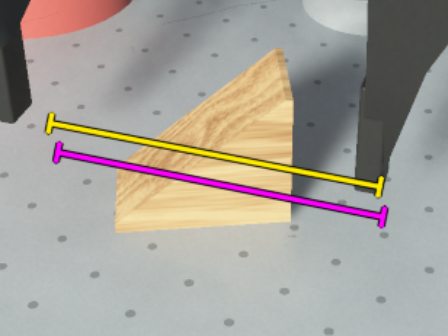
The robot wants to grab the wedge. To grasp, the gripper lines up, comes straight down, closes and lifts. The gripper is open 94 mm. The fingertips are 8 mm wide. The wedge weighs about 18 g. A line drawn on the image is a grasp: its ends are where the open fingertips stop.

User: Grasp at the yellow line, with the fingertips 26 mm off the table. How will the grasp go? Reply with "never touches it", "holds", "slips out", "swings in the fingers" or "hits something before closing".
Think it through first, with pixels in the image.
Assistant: Open fingertips: (50, 123) and (379, 186)
Way in: clear.
The fingers overlap it by 5 mm from their tips.
They meet a corner or a slope.
That's too steep for friction to hold.
Answer: slips out
